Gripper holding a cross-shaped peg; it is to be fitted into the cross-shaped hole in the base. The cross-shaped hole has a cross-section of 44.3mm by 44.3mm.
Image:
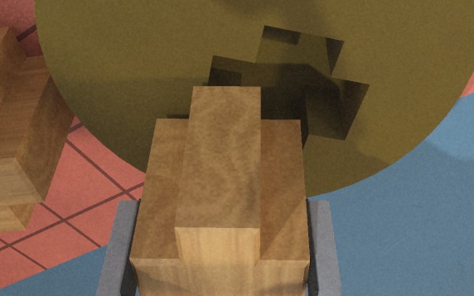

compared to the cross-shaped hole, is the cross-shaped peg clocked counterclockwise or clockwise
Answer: counterclockwise

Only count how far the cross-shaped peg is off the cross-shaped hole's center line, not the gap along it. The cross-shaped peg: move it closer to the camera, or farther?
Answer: Closer

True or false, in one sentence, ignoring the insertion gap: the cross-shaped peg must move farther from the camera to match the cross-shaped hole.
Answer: False, it must not move farther from the camera.

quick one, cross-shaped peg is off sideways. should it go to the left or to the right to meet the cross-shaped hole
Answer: to the right

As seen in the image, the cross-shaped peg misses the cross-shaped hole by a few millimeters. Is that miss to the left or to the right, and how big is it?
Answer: To the left, 15.7 mm

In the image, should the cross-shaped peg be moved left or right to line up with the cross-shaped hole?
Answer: Right
